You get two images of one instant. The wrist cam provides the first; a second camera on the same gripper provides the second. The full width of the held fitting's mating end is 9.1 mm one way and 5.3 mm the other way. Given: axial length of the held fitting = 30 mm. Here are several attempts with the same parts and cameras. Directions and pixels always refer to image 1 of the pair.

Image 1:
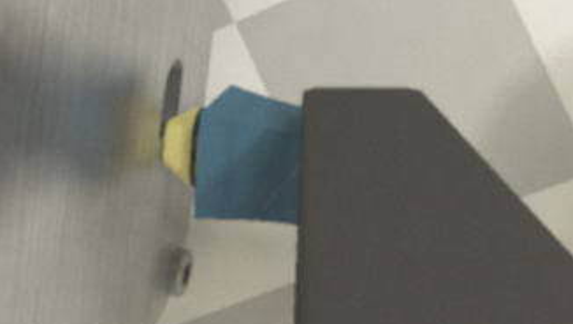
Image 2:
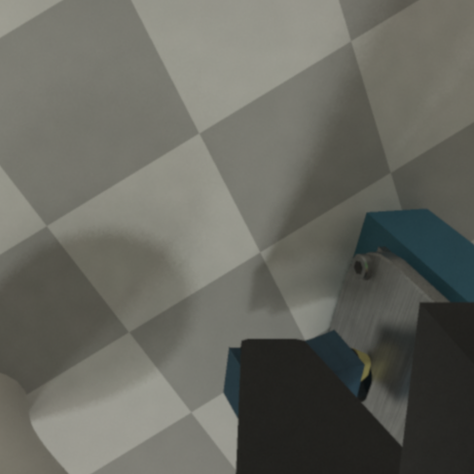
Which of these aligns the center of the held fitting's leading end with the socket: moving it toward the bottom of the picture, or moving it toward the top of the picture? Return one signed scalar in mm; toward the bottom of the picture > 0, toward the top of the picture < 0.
-4.3

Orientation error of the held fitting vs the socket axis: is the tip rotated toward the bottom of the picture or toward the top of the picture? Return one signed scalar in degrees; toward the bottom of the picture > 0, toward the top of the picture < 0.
2

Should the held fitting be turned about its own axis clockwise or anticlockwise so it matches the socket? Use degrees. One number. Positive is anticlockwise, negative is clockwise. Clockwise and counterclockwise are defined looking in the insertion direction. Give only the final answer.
-2

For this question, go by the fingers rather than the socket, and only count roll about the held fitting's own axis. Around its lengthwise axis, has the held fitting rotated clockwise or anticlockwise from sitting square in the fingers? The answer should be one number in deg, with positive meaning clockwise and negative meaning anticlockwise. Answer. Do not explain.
11

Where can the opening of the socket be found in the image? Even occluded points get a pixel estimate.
[171, 103]

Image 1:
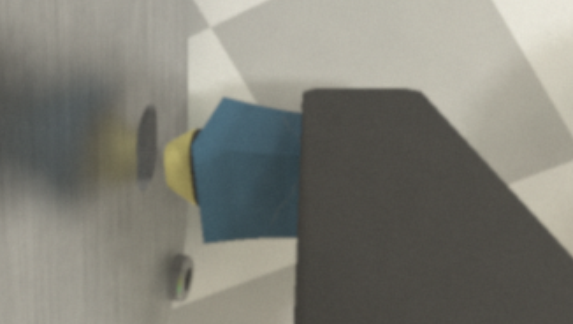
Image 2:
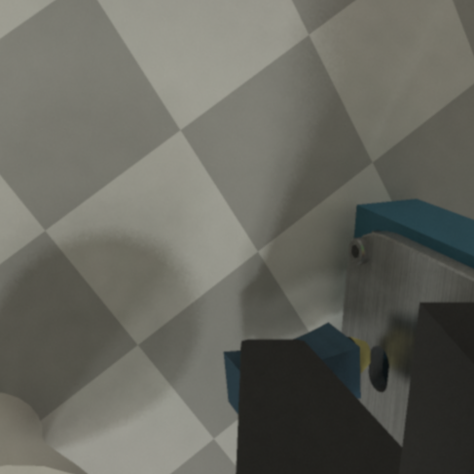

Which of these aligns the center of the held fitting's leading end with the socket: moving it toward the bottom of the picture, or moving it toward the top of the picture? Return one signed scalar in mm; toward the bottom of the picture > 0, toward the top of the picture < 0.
-1.5

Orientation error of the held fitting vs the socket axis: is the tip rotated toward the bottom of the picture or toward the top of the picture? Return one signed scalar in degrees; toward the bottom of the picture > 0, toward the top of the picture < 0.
6

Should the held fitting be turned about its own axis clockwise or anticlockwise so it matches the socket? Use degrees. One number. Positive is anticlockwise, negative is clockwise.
0

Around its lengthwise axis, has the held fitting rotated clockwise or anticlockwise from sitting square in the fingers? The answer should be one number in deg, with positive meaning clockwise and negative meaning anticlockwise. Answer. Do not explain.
0

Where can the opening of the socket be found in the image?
[147, 147]

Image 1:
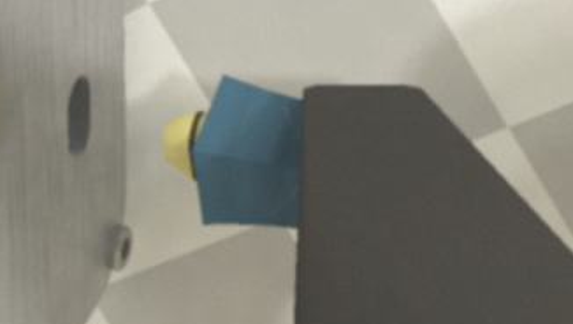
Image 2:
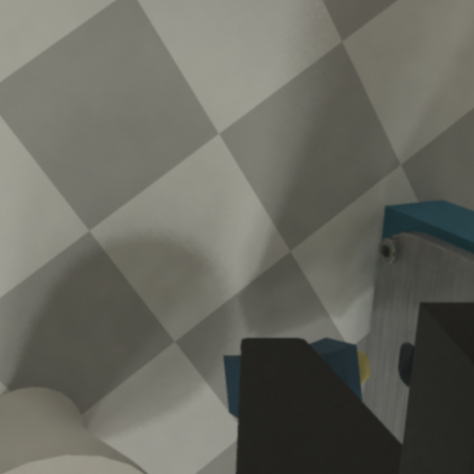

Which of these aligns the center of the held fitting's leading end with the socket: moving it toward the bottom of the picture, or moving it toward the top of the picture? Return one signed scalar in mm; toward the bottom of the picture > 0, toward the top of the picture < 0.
-0.9

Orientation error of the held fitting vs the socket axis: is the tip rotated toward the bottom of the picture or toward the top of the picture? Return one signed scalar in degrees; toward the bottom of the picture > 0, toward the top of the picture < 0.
0

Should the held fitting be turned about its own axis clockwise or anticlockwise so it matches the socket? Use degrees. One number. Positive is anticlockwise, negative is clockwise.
-18

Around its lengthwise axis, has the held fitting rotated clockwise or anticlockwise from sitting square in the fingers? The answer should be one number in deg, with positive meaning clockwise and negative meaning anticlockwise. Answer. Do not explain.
-18

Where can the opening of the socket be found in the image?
[79, 117]
